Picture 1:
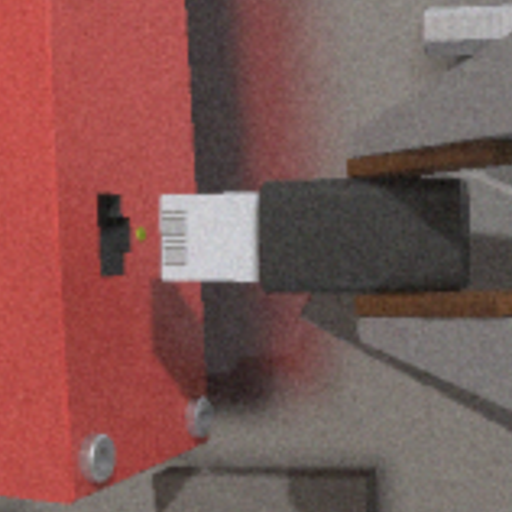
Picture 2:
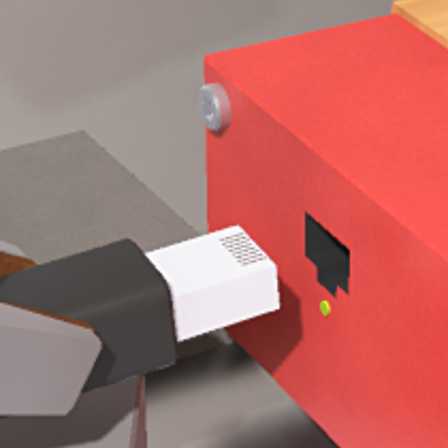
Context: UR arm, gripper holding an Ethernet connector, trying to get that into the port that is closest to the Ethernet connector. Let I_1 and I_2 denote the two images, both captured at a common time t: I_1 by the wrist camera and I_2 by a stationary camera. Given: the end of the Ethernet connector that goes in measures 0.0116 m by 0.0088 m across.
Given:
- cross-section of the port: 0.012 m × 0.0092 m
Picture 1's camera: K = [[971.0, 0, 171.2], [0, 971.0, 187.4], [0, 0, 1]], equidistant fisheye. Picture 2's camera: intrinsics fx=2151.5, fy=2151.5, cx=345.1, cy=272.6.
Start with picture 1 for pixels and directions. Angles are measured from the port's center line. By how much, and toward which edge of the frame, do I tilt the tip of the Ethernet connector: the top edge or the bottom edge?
3° toward the bottom edge
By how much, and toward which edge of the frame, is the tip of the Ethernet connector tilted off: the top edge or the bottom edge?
3° toward the top edge
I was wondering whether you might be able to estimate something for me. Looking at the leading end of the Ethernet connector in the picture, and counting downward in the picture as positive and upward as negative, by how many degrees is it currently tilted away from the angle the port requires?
-3°
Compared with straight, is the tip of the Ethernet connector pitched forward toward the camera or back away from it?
The tip is pitched forward toward the camera.
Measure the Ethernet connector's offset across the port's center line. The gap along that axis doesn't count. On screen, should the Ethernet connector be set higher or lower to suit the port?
higher
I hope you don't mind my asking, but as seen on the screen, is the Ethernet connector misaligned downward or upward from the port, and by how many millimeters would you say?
Downward, 0.9 mm
